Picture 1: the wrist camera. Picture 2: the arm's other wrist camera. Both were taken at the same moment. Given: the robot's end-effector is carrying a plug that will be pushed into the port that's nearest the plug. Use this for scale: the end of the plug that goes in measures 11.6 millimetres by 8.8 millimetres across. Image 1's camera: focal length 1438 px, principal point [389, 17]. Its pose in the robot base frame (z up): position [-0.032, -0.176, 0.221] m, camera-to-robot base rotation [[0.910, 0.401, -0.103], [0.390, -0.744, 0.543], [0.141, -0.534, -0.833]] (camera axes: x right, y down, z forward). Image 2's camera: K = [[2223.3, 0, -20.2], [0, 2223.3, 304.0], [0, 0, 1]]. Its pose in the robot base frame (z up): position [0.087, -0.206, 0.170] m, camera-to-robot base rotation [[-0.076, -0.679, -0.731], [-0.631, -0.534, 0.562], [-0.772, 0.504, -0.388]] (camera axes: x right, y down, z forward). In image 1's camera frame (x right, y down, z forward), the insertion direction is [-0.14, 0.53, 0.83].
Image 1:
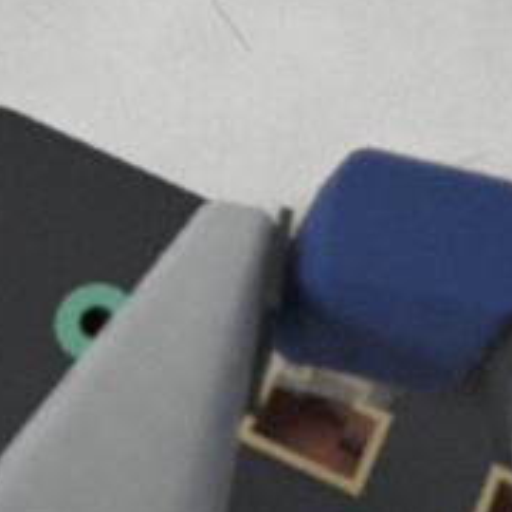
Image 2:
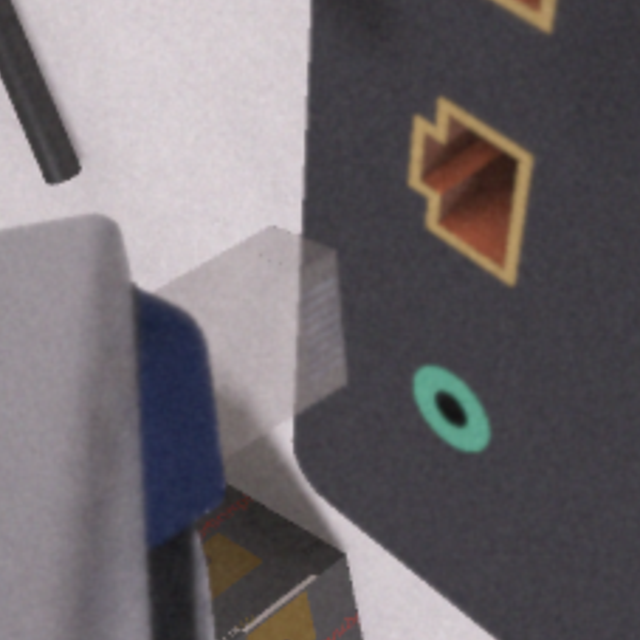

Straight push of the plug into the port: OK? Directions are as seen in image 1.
No. Swing the plug's rear end 7° left, pivoting on its tip. Turn it 16° clockwise, as seen from its rear end. Shift the plug 1 mm towards the camera. Then guide it straight in.
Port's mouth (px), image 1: [314, 426]
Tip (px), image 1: [331, 363]
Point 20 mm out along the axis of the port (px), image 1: [335, 363]
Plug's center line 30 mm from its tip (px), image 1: [412, 258]
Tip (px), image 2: [311, 302]
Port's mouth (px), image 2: [477, 192]
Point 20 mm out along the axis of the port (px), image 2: [294, 322]
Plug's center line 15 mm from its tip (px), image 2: [165, 388]
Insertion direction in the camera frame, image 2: [0.77, -0.50, 0.39]
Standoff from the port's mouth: 17 mm
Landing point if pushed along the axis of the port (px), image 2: [468, 191]
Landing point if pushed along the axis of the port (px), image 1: [314, 417]
